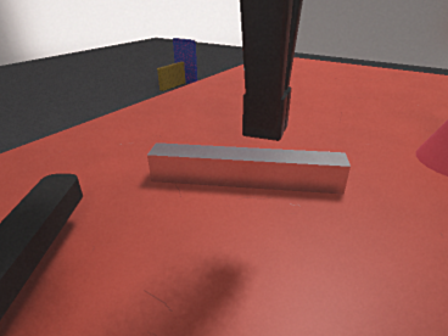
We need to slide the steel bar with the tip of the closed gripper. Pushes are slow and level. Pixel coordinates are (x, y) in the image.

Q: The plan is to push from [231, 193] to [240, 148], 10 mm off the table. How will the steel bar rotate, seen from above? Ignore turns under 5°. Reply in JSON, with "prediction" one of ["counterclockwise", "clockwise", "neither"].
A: {"prediction": "clockwise"}
